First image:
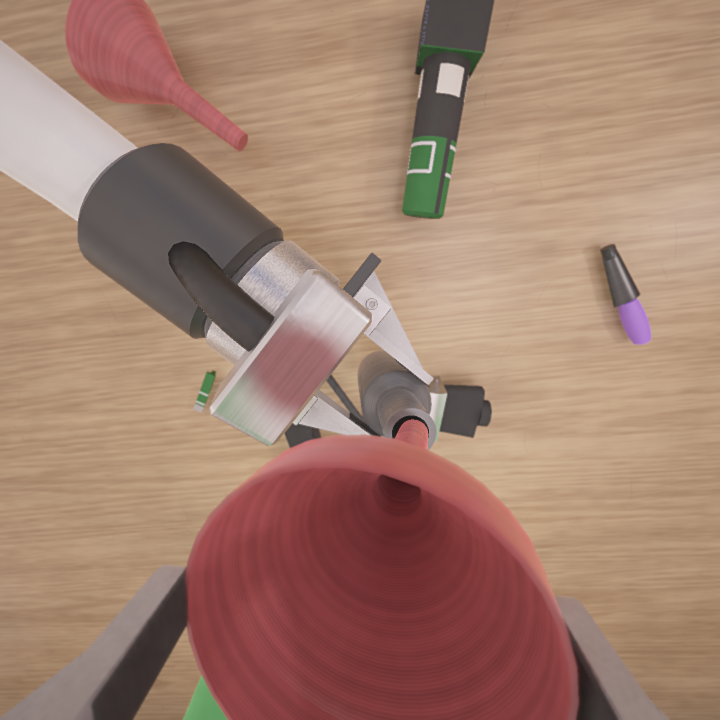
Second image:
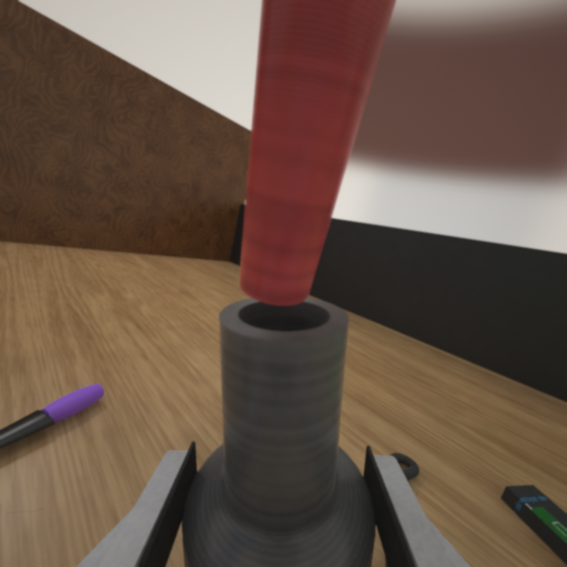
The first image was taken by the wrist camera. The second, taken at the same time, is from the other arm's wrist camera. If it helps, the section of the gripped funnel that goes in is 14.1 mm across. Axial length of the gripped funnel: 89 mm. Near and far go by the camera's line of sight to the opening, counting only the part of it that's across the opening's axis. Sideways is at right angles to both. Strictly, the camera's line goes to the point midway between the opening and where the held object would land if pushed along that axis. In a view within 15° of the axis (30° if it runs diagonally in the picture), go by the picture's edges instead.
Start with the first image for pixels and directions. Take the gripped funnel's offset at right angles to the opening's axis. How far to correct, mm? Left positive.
1.1 mm

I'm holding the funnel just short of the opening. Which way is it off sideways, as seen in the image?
Right.

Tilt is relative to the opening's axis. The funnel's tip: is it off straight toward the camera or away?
Away, by 9.0°.

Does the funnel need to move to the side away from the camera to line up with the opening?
Yes

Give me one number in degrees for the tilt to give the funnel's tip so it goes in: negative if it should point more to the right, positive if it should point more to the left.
+14.1°

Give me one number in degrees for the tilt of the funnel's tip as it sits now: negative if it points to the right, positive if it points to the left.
-14.1°

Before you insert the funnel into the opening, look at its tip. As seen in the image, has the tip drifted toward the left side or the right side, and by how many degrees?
The right side, 14.1 degrees
